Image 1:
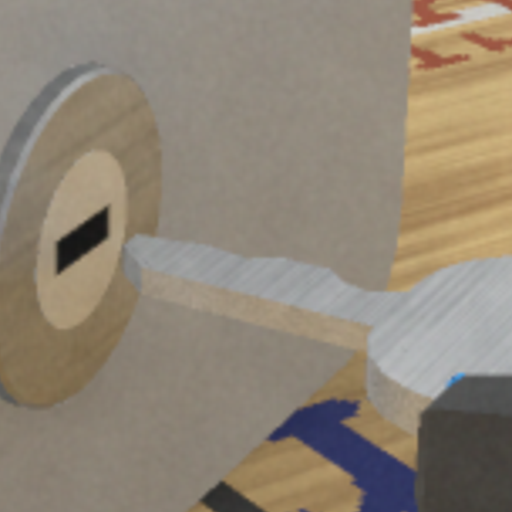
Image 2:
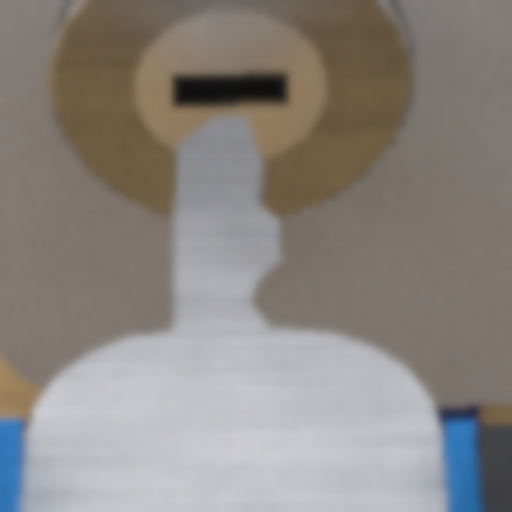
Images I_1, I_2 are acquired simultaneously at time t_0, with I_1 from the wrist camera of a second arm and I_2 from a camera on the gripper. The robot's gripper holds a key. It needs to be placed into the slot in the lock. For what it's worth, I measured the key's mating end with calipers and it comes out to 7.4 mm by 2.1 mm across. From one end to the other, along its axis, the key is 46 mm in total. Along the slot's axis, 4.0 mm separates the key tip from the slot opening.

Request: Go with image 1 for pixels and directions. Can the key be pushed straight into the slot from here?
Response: Yes. It's lined up and straight, so slide it straight in.
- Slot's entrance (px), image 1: [82, 239]
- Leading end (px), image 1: [130, 253]
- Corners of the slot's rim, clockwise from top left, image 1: [54, 241], [109, 202], [108, 237], [54, 277]
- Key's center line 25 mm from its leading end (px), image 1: [442, 331]
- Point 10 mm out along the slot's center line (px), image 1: [201, 269]
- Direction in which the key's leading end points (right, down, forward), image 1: [-0.89, -0.18, 0.42]
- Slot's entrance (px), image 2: [230, 89]
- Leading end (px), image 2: [231, 127]
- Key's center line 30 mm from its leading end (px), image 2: [232, 445]
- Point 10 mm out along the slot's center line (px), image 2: [230, 183]
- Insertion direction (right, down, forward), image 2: [0.02, -0.76, 0.65]
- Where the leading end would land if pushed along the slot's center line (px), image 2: [231, 90]
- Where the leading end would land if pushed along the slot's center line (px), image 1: [82, 241]
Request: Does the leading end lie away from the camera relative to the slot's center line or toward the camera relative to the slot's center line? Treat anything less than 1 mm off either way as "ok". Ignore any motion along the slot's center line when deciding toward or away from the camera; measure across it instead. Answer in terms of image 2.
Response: ok
